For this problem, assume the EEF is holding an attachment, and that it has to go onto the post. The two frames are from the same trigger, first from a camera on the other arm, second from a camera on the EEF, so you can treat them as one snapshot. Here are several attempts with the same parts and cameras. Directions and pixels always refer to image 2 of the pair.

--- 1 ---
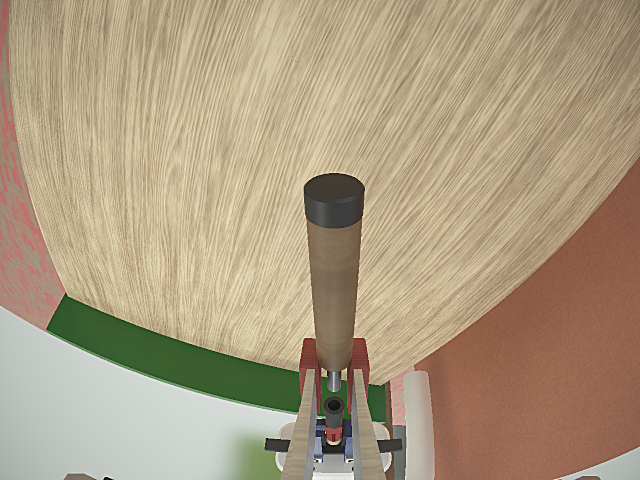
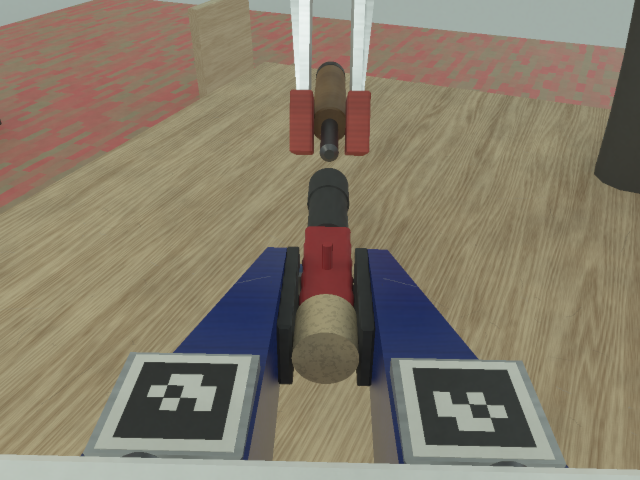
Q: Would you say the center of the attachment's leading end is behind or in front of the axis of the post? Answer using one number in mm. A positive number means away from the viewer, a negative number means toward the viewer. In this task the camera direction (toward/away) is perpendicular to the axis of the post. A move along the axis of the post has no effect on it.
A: 0
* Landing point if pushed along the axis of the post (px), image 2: x=329, y=154
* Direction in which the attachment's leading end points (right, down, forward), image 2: [0.02, -0.50, 0.87]

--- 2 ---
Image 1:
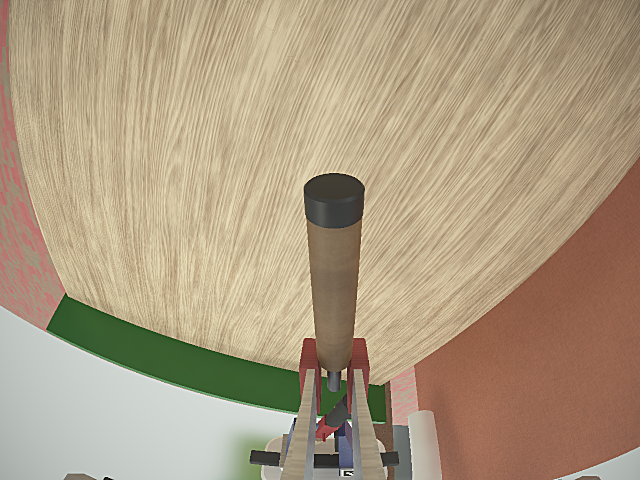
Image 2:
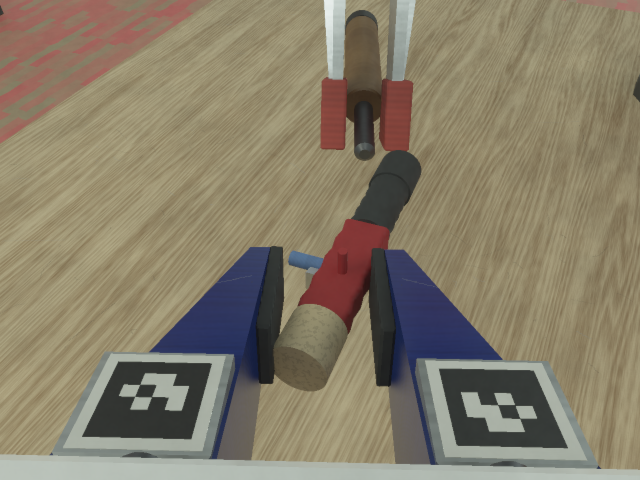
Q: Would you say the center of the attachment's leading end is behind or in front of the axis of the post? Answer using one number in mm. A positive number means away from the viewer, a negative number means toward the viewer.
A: -2
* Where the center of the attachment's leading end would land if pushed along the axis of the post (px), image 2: x=398, y=146
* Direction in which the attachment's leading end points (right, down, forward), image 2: [0.36, -0.59, 0.72]

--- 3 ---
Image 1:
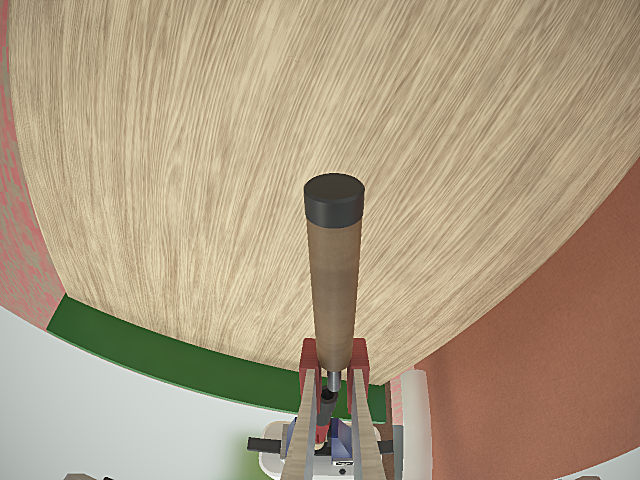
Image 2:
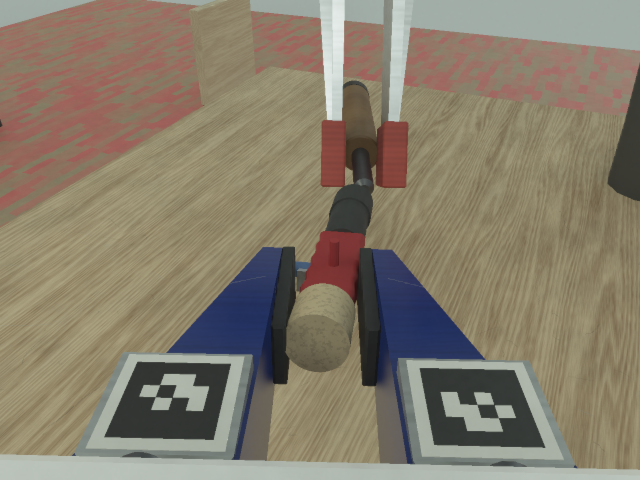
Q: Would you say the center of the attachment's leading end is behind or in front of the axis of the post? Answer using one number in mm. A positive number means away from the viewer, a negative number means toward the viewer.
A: 0
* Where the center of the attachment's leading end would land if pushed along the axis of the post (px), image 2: x=352, y=189
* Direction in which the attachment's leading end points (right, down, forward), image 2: [0.14, -0.39, 0.91]

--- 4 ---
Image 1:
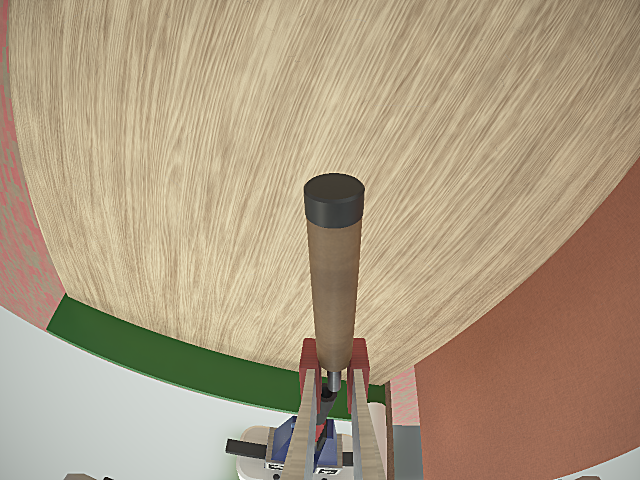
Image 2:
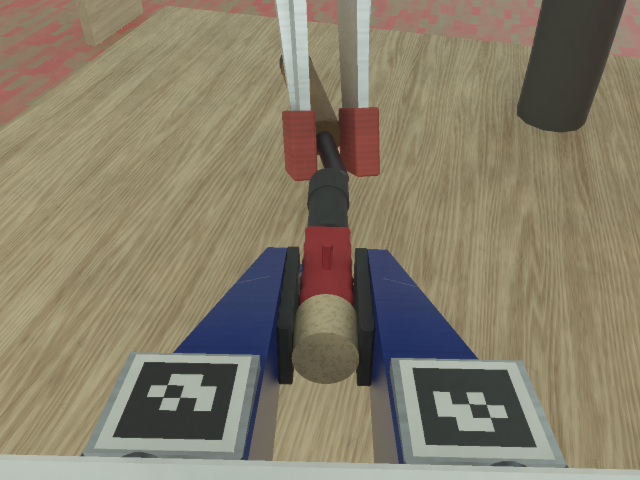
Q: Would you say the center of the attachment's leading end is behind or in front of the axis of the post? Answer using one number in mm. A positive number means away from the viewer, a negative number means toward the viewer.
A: -2
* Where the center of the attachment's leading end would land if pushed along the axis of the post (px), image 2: x=326, y=179
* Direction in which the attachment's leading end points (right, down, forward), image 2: [0.02, -0.50, 0.87]

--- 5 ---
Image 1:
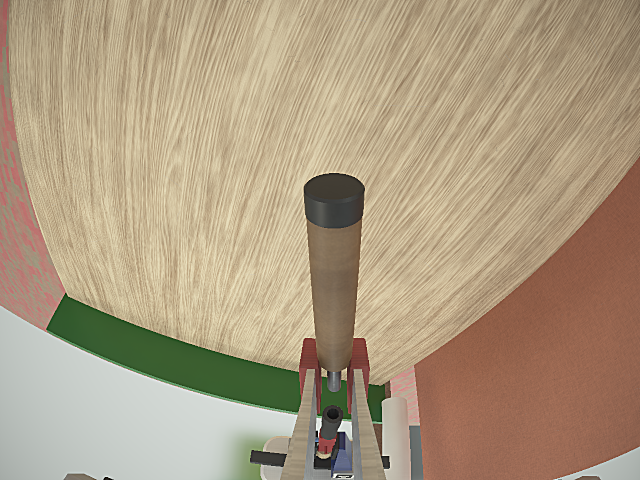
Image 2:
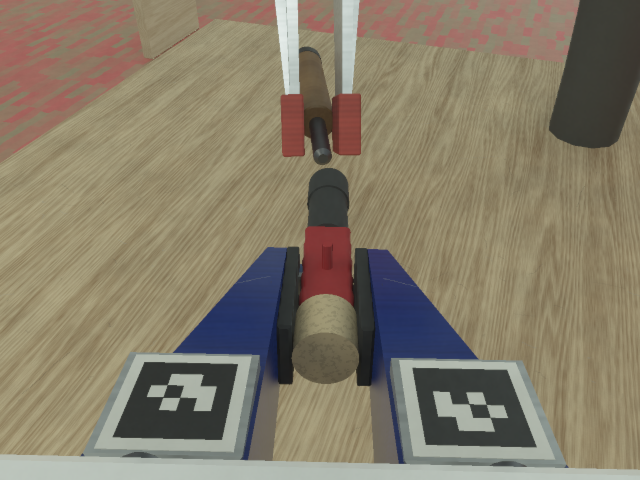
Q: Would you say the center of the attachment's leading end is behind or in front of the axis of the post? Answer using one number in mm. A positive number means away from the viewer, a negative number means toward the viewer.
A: -4
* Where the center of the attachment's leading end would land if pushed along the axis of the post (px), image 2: x=321, y=146
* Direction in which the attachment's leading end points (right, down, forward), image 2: [0.02, -0.50, 0.87]

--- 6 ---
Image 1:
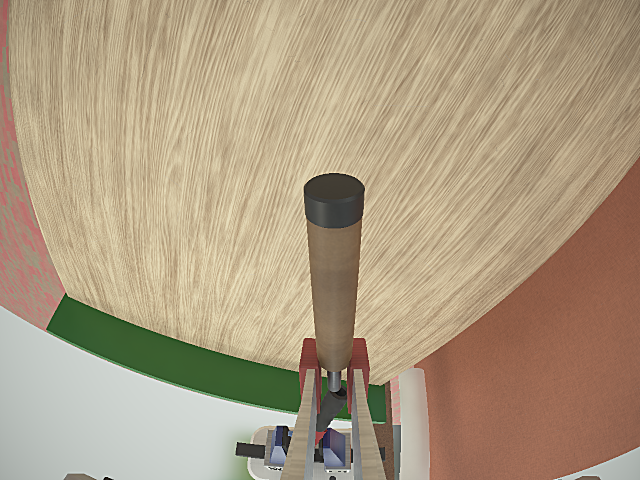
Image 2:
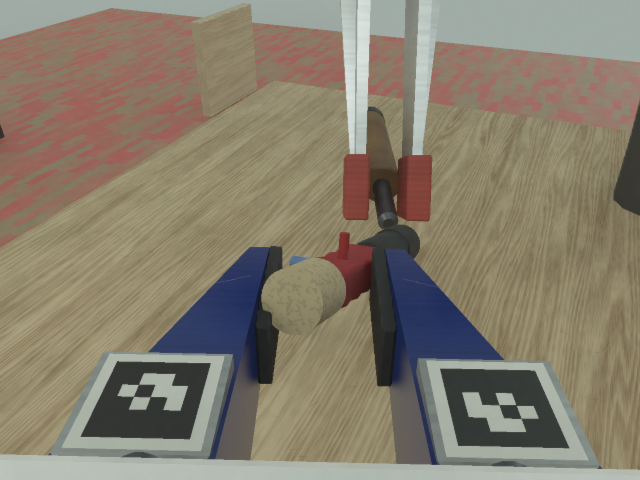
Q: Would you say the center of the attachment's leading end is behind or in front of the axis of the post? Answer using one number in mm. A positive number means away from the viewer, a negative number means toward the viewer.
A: 2
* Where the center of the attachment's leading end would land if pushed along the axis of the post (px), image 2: x=397, y=228
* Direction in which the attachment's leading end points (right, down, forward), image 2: [0.39, -0.13, 0.91]
